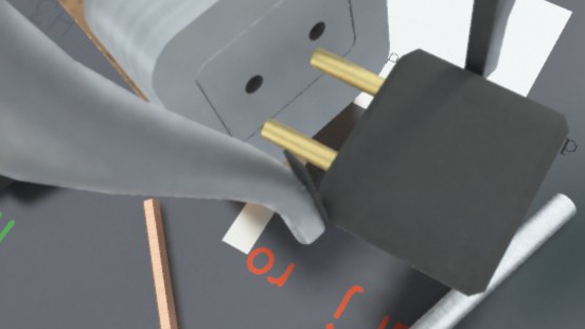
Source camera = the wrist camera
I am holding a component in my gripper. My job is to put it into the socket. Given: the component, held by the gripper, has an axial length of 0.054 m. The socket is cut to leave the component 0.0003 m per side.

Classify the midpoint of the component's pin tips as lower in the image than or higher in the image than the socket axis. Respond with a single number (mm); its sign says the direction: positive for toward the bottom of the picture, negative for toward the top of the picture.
4.8
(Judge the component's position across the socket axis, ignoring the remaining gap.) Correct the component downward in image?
No
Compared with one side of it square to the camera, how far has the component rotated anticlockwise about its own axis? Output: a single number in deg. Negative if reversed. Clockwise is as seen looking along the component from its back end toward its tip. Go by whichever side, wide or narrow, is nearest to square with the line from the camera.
-22
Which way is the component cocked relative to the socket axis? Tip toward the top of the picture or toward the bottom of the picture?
down
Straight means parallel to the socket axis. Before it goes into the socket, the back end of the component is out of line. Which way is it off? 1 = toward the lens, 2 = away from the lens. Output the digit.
2
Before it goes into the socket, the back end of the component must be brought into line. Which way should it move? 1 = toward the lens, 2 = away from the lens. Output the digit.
1
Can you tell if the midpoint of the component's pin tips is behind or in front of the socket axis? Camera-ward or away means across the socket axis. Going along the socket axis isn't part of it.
in front
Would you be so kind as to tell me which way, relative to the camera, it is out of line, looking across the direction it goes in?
Toward the camera
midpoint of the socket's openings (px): (286, 57)
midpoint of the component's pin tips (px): (290, 91)
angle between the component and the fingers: 90 degrees
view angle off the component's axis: 65 degrees
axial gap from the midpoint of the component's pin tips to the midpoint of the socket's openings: 10.1 mm
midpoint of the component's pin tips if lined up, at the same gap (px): (316, 84)
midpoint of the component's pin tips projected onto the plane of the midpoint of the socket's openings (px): (259, 62)
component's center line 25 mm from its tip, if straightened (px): (374, 167)
